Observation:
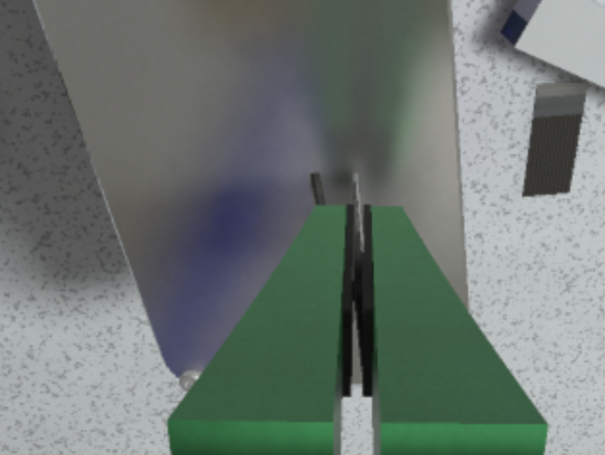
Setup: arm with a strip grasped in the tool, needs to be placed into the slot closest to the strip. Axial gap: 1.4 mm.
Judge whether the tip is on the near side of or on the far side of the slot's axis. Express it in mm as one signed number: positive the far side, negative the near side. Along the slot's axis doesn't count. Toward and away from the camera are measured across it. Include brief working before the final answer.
Tip at [358, 210], slot at [320, 211]
Gap along the axis ≈ 1.4 mm
Pushed straight in, it lands at [359, 206]
Its miss has a component of 7.8 px to the near side
Scale that way ≈ 4.55 px/mm
Offset = 7.8 / 4.55 = 1.7 mm
So: -1.7

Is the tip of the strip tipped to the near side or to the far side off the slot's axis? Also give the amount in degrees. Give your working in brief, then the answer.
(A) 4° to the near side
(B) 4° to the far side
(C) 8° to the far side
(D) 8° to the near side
If it were straight, the strip would be seen about 34° from end-on
It's seen about 26° from end-on
Its rear end leans 34 - 26 = 8° to the near side, so its tip points to the far side
So: C

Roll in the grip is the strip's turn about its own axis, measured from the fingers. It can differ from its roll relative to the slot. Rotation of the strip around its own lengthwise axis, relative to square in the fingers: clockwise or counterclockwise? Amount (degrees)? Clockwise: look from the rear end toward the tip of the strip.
5° counterclockwise

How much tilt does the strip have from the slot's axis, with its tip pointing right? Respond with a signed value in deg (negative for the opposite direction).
0
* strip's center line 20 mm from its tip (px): [358, 266]
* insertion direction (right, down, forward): [0.03, -0.54, 0.84]
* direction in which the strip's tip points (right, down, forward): [0.01, -0.41, 0.91]
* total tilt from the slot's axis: 8°
